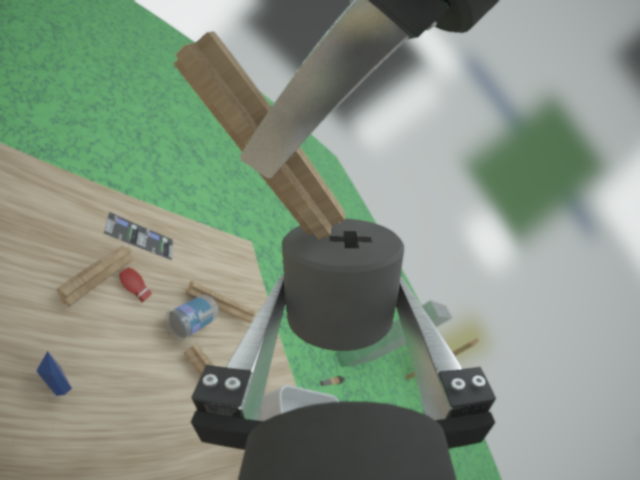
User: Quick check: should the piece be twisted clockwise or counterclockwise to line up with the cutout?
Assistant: counterclockwise
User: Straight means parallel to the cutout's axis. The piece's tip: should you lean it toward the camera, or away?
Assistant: toward
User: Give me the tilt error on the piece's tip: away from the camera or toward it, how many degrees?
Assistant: Away from the camera, 14°
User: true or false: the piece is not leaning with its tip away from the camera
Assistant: false
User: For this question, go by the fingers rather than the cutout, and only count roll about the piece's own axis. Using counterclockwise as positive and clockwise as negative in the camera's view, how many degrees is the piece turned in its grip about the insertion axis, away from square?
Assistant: -8°
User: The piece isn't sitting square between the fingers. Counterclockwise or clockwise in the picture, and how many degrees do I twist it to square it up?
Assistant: Counterclockwise, 8°
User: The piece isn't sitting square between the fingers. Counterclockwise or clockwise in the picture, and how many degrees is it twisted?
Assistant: Clockwise, 8°
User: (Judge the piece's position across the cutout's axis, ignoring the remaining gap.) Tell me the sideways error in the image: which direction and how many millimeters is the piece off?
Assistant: Left, 12.4 mm
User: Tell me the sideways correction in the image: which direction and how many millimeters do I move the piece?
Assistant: Right, 12.4 mm
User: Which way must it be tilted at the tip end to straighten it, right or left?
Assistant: left
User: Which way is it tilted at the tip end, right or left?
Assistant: right
